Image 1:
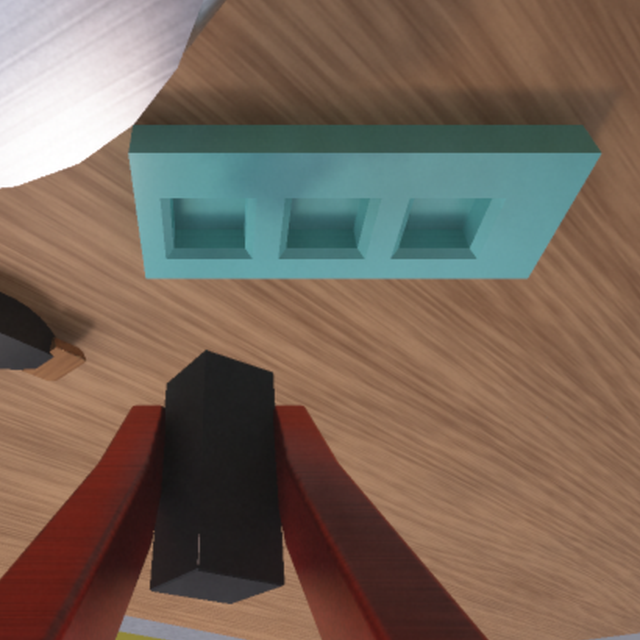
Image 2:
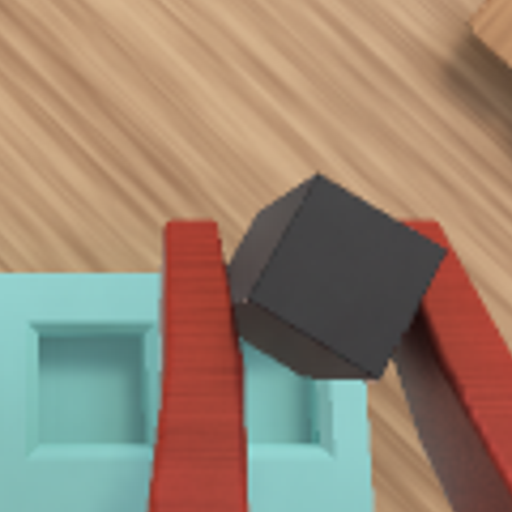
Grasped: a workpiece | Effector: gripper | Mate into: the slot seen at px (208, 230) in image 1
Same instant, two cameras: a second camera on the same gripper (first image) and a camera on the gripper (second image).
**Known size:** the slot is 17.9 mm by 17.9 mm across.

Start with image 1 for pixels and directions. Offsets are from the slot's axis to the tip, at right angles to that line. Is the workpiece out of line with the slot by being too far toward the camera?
No
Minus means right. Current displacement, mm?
-3 mm
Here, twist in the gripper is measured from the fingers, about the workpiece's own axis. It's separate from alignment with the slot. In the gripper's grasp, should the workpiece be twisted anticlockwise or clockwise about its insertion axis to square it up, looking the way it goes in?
Anticlockwise
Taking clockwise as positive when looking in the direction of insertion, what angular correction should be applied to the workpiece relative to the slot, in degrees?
-32°
